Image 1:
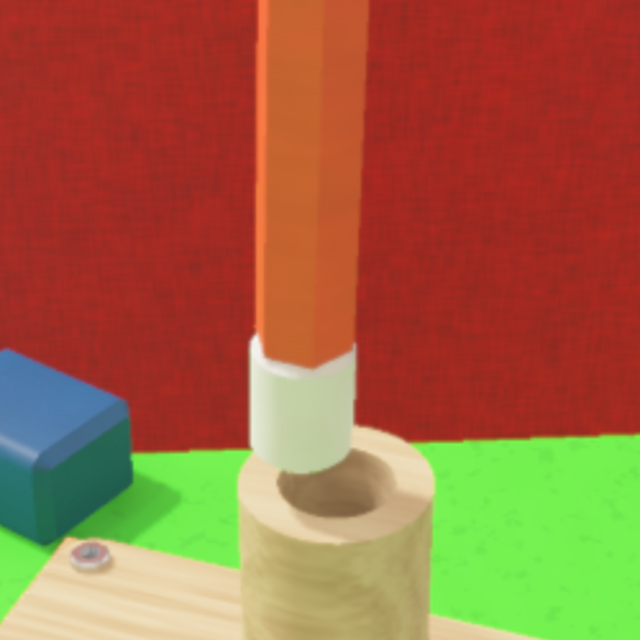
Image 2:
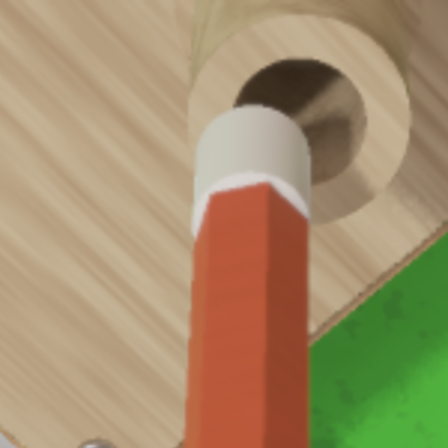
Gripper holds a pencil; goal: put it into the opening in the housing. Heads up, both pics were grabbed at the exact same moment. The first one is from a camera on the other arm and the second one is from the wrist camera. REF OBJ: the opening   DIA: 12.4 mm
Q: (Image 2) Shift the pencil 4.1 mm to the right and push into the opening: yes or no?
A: No. Tilt the pencil's back end 3.5° toward the viewer, pivoting on its leading end. Then make that move, and slide it straight in.
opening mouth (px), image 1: [336, 481]
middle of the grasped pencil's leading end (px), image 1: [301, 447]
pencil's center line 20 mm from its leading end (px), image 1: [305, 282]
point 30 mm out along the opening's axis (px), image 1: [338, 228]
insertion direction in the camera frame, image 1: [-0.02, 0.88, 0.48]
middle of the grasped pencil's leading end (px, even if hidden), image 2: [252, 153]
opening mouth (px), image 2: [298, 123]
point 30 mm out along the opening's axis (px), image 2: [299, 282]
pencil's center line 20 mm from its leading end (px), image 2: [249, 272]
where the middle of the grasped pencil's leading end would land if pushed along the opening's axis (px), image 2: [253, 124]
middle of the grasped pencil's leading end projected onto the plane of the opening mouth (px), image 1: [301, 493]
